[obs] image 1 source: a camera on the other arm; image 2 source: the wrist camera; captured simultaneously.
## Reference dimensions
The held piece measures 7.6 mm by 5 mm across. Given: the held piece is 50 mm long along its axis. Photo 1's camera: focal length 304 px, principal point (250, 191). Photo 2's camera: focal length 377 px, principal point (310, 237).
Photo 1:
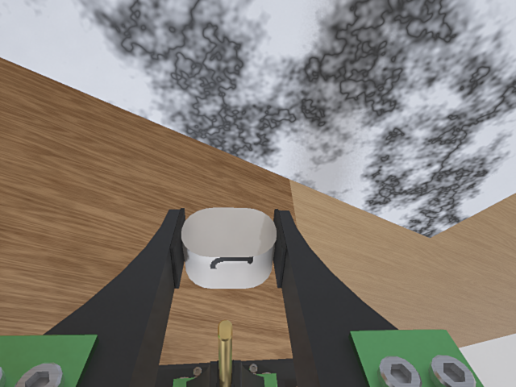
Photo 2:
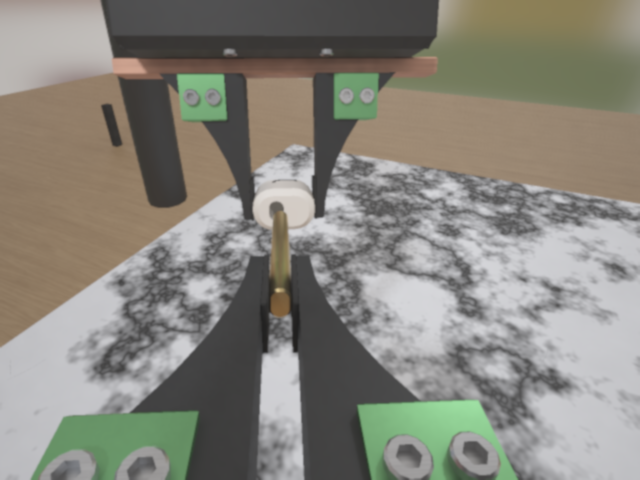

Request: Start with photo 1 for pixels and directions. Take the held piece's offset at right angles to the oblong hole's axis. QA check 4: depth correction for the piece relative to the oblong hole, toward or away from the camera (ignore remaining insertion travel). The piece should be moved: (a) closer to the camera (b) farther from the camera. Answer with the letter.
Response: b
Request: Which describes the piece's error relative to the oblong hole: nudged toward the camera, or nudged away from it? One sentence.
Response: It's nudged toward the camera.
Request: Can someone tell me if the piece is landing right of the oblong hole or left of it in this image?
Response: It's landing right of it.
